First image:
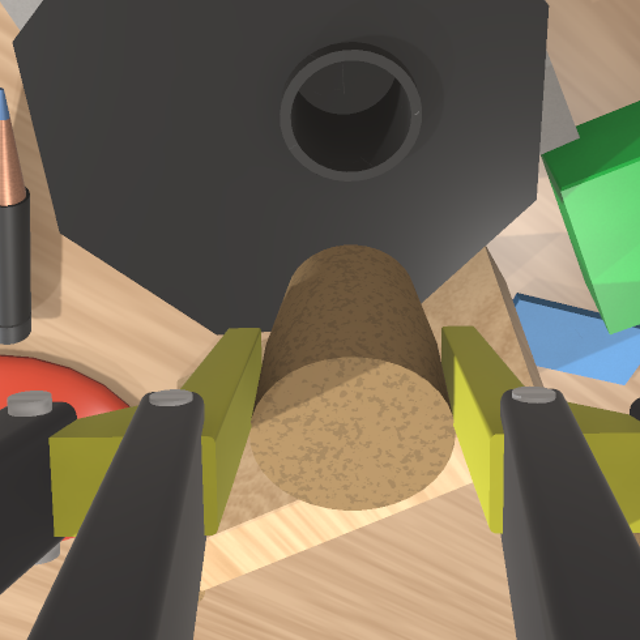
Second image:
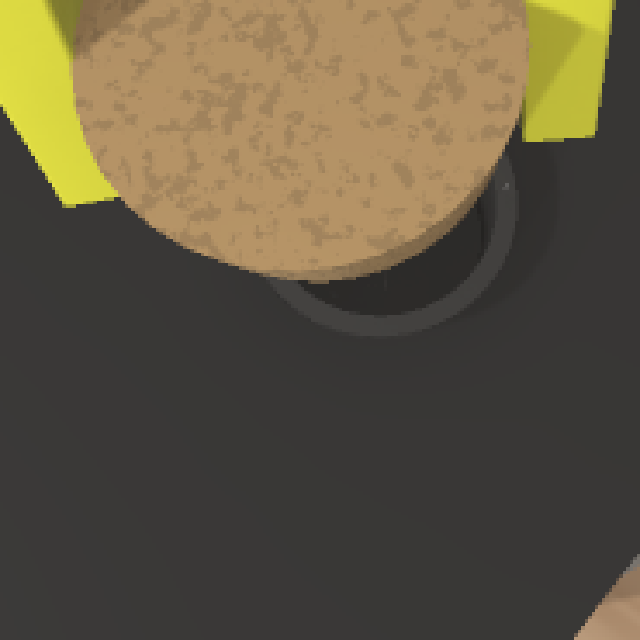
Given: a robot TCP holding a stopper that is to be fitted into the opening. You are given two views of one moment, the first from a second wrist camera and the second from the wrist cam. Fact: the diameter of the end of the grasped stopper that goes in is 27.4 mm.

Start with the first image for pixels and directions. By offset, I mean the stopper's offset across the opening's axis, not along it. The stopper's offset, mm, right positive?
-4.0 mm
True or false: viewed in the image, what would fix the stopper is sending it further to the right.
True
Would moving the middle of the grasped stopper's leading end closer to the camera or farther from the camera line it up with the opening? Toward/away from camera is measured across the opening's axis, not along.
closer
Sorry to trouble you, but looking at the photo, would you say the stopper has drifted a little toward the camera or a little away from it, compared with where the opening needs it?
away
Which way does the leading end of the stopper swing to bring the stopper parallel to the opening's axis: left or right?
left
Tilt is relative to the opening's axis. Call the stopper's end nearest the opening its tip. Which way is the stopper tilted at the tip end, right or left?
Right
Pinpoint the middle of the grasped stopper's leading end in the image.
(350, 299)
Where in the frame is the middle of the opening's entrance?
(351, 118)
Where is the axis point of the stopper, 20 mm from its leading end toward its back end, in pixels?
(351, 373)
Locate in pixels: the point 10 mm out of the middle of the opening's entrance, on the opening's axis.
(353, 136)
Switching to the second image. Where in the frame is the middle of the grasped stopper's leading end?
(338, 140)
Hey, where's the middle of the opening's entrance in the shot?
(381, 205)
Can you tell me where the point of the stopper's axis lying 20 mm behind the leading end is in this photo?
(317, 94)
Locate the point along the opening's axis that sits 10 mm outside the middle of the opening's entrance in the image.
(380, 193)
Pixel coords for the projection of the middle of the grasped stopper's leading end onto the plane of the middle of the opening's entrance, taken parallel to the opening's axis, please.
(353, 235)
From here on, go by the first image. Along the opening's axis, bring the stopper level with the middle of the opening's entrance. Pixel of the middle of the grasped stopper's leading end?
(335, 132)
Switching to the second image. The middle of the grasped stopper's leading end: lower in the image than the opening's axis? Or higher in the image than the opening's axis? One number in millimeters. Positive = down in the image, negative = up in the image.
+3.8
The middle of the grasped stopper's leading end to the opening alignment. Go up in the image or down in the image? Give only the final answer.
up
